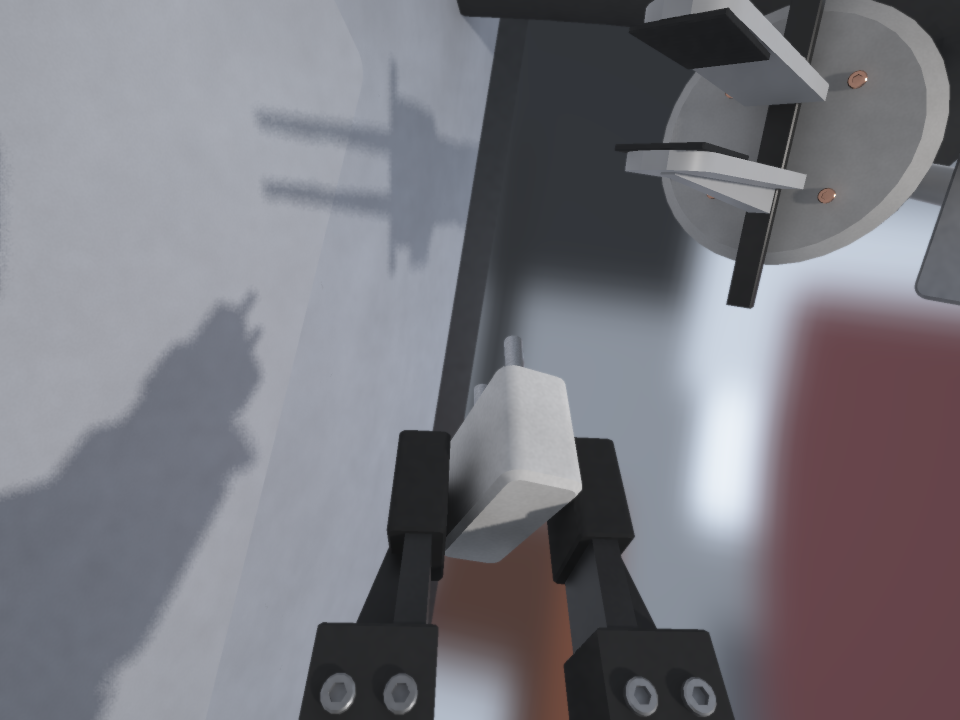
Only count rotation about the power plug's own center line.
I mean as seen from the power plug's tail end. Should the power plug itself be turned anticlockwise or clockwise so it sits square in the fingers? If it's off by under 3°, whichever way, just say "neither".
anticlockwise
